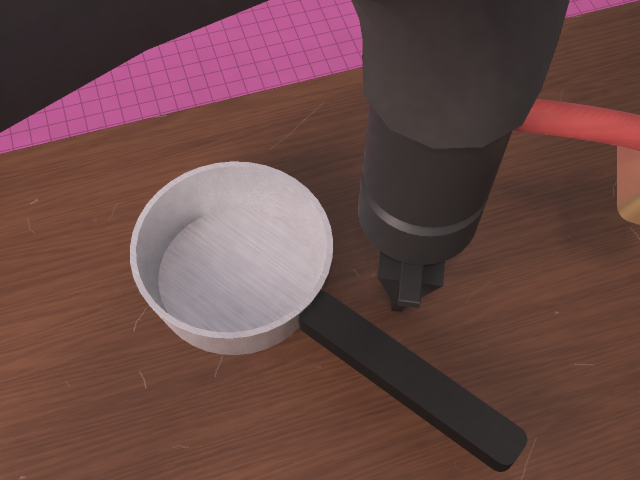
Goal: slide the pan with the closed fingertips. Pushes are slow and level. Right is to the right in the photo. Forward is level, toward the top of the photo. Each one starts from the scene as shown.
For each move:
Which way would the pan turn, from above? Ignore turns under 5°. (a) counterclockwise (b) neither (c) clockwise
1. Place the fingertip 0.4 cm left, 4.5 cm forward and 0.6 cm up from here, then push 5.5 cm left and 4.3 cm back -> c
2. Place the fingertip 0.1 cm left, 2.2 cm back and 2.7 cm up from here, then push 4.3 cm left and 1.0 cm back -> c
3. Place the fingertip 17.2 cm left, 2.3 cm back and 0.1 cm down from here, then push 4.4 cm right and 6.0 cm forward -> c
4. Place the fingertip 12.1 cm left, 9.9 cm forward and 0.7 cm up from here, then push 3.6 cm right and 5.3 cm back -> c
